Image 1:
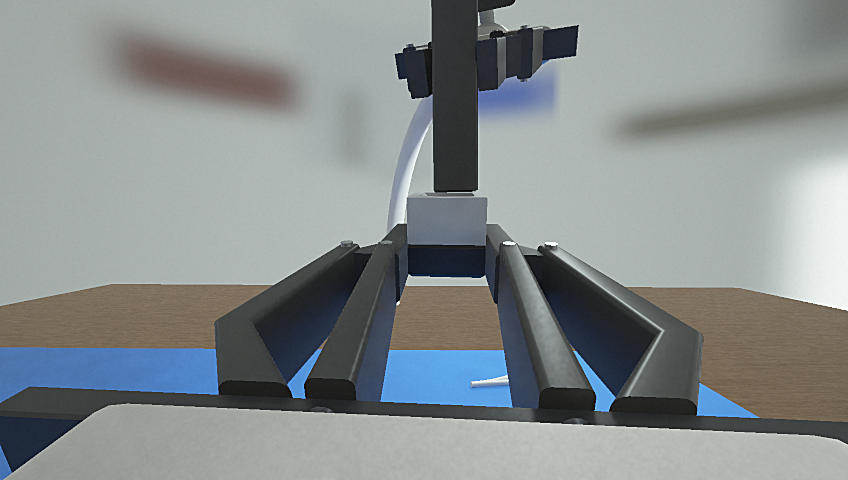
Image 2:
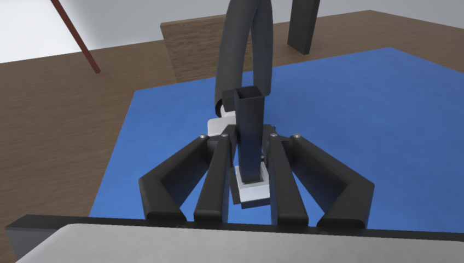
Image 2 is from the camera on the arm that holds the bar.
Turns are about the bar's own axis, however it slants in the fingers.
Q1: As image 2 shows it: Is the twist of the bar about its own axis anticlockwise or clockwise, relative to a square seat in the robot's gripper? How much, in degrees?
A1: anticlockwise, 12°
